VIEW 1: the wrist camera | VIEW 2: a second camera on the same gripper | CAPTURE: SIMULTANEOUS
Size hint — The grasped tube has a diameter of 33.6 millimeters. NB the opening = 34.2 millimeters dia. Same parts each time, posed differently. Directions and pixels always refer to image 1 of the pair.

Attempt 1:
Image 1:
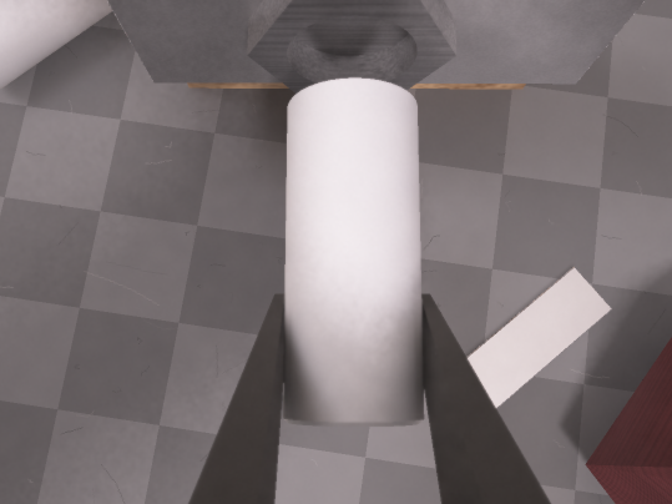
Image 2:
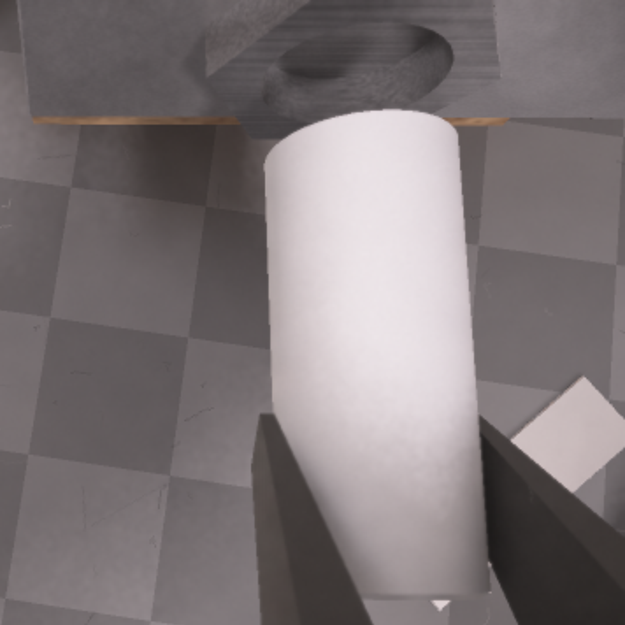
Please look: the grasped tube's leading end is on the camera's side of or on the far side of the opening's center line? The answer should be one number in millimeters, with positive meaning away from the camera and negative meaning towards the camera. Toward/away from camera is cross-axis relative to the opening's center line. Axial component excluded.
-0.1
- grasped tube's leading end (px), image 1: (352, 111)
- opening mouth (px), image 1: (351, 55)
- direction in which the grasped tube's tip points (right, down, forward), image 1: [0.00, -0.99, 0.15]

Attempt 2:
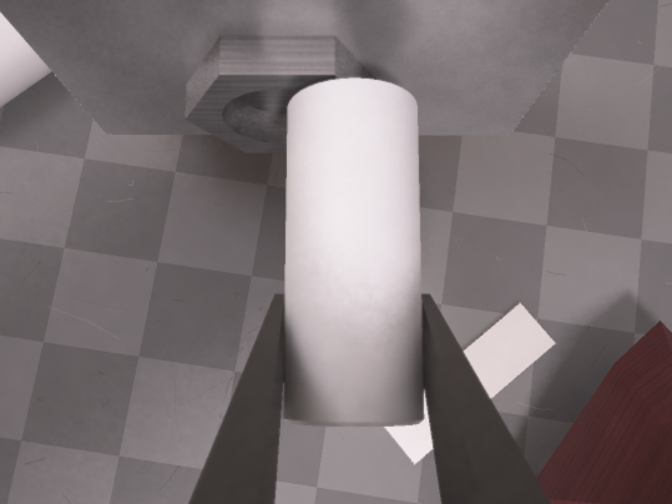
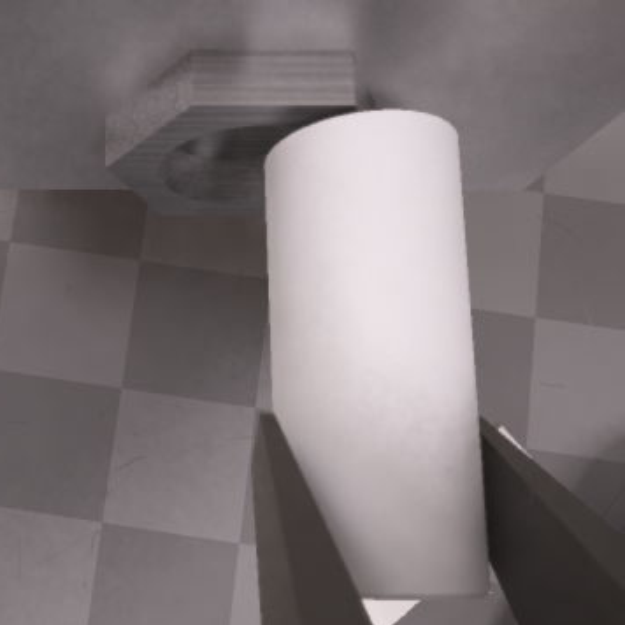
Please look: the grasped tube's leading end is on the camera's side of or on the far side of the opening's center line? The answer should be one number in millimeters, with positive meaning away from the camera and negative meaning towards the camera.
-11.3
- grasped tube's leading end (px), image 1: (352, 111)
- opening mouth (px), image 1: (283, 119)
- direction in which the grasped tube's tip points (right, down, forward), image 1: [0.00, -0.99, 0.15]

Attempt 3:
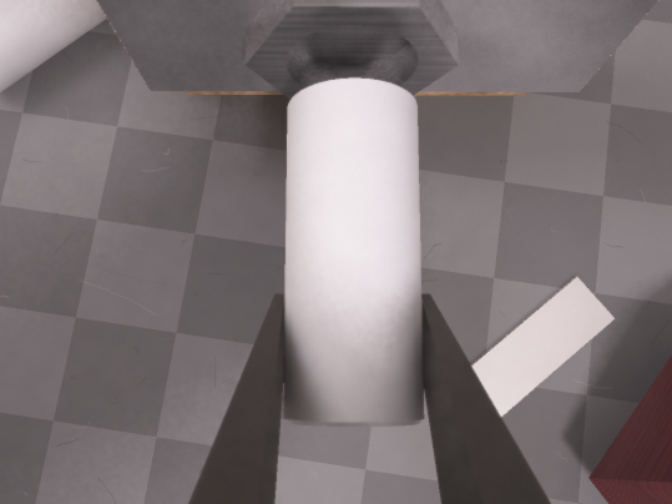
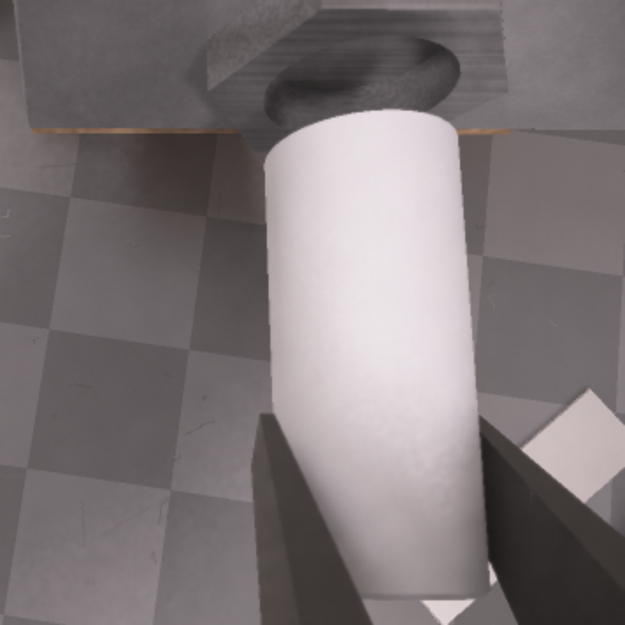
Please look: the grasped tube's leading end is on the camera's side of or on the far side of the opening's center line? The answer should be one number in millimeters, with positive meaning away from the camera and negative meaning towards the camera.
2.4
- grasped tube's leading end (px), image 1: (352, 111)
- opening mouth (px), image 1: (351, 65)
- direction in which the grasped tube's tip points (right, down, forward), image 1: [0.00, -0.99, 0.15]

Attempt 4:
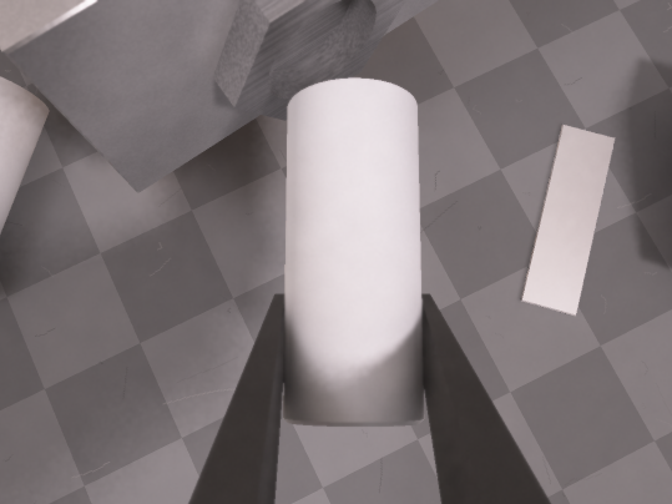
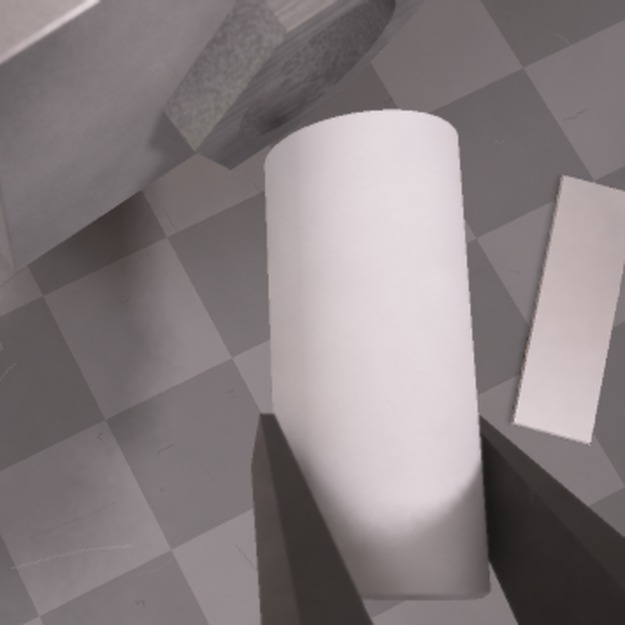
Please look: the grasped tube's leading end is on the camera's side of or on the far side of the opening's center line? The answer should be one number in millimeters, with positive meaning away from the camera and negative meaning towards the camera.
0.7
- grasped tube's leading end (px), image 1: (352, 111)
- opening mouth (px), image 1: (322, 51)
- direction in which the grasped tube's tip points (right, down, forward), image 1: [0.00, -0.99, 0.15]

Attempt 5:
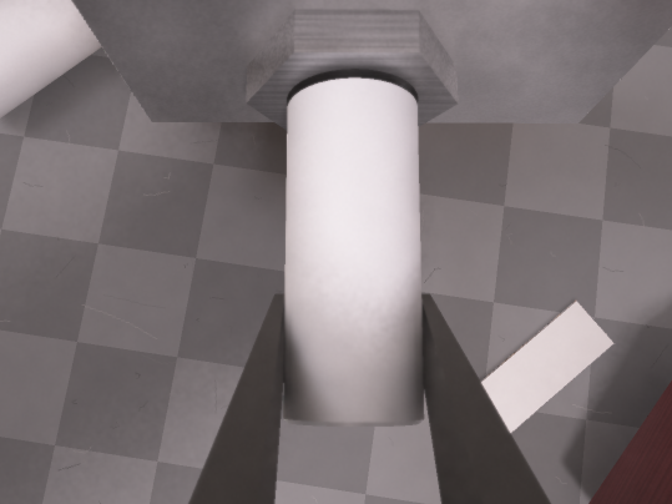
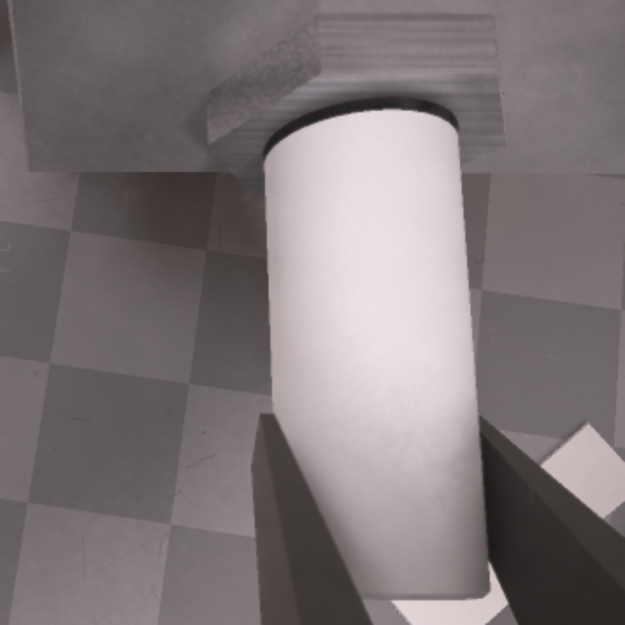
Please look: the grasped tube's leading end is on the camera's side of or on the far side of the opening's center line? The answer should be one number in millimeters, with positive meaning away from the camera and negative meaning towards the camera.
0.0
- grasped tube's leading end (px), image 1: (352, 111)
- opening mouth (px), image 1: (352, 103)
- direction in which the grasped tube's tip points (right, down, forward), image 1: [0.00, -0.99, 0.15]

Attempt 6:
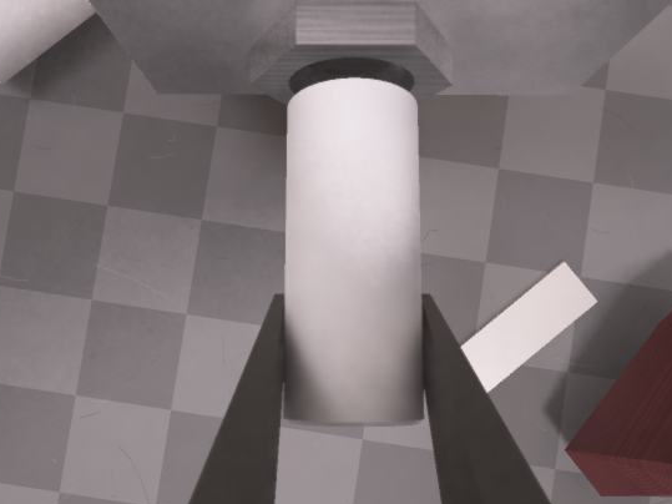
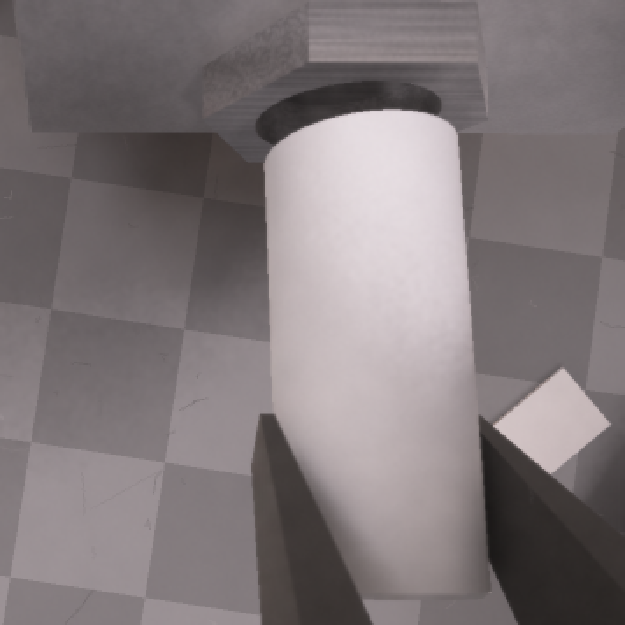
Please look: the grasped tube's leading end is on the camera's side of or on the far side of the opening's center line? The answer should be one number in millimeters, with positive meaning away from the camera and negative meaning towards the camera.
-7.0
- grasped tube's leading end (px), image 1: (352, 111)
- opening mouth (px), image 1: (351, 85)
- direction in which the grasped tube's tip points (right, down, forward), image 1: [0.00, -0.99, 0.15]
